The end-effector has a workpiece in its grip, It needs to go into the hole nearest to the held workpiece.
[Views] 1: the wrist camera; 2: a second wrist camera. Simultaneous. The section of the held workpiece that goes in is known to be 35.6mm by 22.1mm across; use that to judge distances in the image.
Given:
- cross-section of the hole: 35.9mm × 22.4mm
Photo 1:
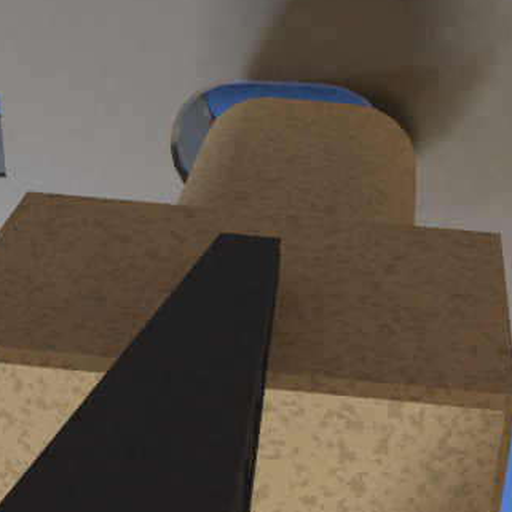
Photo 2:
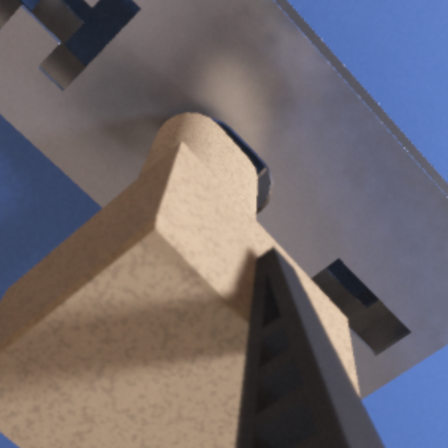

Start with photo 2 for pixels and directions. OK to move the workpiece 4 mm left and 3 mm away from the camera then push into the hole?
Not yet. That move goes the wrong way. Roll the workpiece 2° counterclockwise, as seen from its rear end. Move the workpiece 4 mm right and 3 mm away from the camera. Then push it straight in.
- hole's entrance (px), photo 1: [280, 150]
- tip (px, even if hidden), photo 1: [310, 161]
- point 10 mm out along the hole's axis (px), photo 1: [273, 171]
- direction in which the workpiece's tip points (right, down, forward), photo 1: [0.08, -0.46, 0.88]
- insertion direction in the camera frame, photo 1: [0.08, -0.46, 0.88]
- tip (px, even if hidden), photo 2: [206, 163]
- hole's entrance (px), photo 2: [219, 170]
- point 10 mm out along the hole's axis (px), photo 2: [217, 182]
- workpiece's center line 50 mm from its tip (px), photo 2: [190, 237]
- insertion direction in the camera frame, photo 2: [0.08, -0.46, 0.88]
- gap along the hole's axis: 4 mm
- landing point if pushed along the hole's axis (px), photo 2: [207, 158]
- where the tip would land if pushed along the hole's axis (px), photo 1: [312, 152]
